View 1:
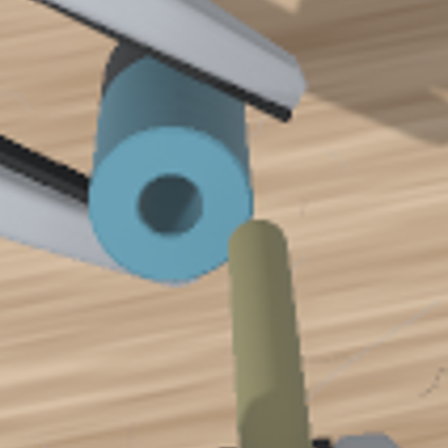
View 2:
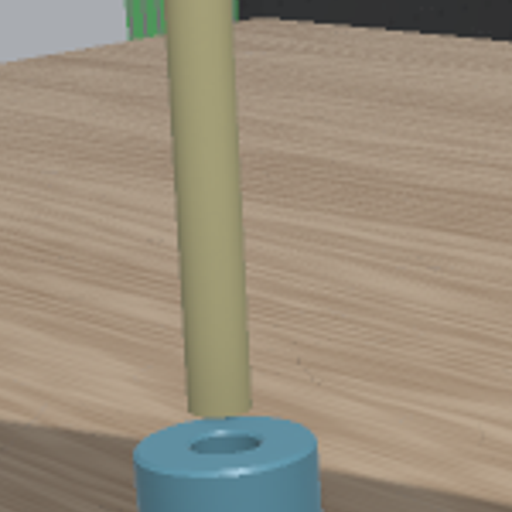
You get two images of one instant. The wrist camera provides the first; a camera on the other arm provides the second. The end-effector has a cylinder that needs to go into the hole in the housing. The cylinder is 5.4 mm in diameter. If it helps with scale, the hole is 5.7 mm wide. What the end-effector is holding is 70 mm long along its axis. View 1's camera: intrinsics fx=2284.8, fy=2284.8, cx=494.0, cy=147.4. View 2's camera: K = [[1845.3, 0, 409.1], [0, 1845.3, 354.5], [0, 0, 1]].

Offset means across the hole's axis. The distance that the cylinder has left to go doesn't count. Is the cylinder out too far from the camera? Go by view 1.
Yes

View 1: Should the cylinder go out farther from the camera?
No

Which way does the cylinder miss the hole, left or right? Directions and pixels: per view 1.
right

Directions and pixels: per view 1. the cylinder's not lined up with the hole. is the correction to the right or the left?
to the left
